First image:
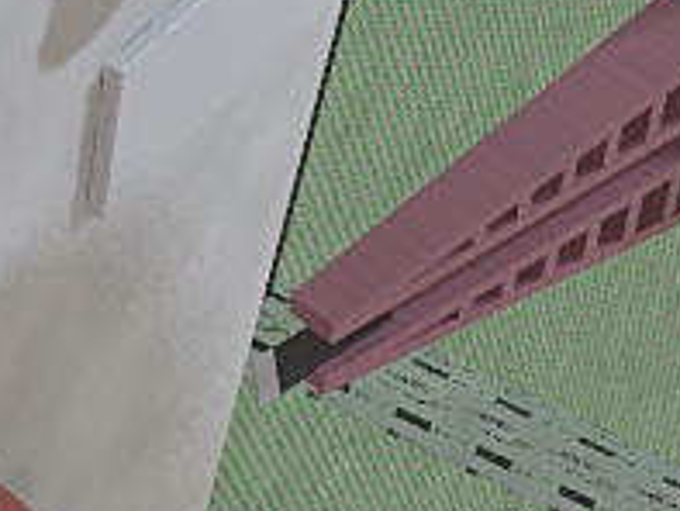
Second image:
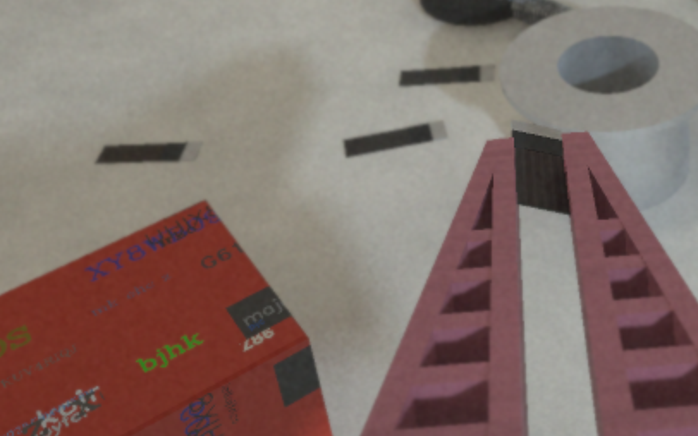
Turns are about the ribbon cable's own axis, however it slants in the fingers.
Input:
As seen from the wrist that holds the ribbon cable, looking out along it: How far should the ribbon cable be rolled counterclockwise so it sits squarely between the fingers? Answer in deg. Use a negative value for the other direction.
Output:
+18
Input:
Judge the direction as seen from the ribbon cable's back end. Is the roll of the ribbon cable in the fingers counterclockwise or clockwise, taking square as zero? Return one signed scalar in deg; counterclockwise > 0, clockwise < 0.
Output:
-18
